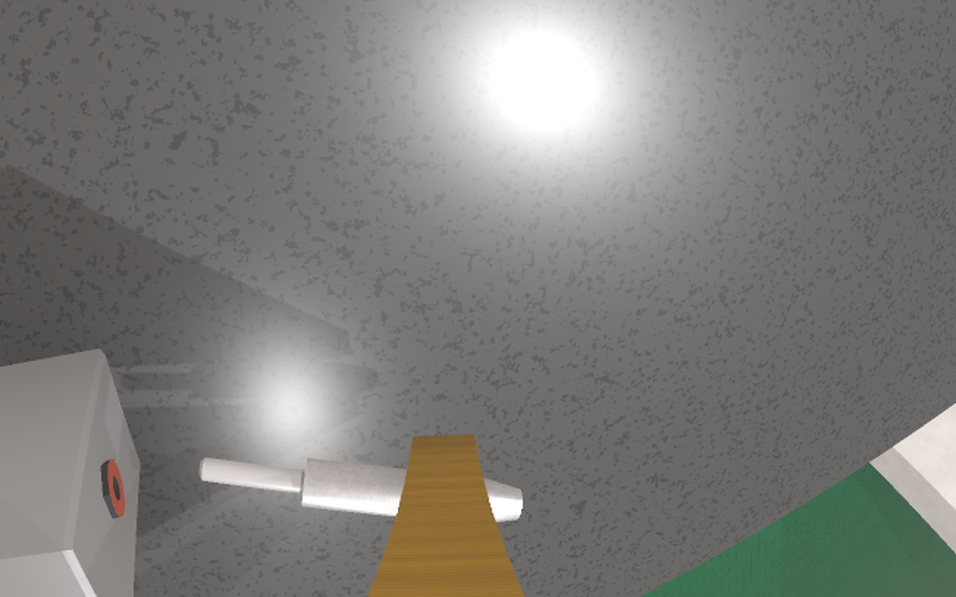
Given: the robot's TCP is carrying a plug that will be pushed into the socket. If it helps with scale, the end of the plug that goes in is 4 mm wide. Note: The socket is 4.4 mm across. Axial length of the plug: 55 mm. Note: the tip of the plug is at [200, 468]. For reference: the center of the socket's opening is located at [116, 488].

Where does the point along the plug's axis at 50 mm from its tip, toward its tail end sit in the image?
[489, 501]

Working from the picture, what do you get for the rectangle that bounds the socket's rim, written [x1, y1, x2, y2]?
[112, 475, 119, 500]

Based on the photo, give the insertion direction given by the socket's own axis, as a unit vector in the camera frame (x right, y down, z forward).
[-0.96, 0.16, -0.21]

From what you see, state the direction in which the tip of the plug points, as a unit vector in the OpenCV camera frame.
[-0.98, -0.12, -0.13]

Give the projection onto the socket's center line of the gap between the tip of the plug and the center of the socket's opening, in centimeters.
1.52 cm

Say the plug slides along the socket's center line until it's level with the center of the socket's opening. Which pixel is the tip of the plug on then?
[116, 482]

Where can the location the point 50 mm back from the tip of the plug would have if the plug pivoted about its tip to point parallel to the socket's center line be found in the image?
[482, 418]

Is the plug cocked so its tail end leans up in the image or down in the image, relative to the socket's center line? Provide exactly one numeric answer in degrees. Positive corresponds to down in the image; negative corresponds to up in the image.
17

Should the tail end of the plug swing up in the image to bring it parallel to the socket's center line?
Yes

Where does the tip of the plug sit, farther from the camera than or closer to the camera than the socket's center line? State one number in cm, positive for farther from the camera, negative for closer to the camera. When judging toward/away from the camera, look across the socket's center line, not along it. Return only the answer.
0.07

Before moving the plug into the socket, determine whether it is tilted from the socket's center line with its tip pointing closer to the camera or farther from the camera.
Farther

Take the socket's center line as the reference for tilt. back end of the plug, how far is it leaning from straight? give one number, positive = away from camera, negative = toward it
-3°
